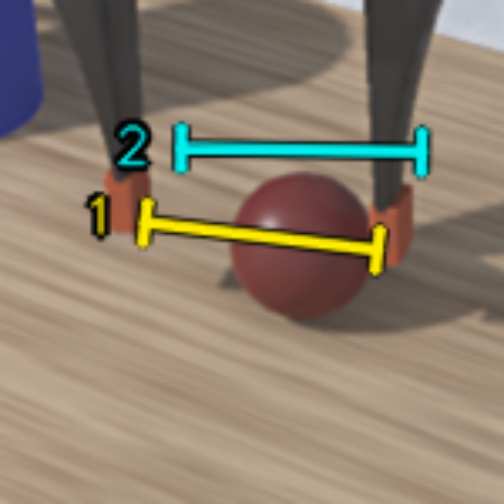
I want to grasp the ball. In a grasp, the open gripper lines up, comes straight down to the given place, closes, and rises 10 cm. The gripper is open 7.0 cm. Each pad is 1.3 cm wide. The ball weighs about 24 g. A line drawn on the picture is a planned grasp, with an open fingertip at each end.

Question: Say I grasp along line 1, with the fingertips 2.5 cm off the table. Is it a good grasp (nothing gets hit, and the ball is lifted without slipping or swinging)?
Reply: Yes
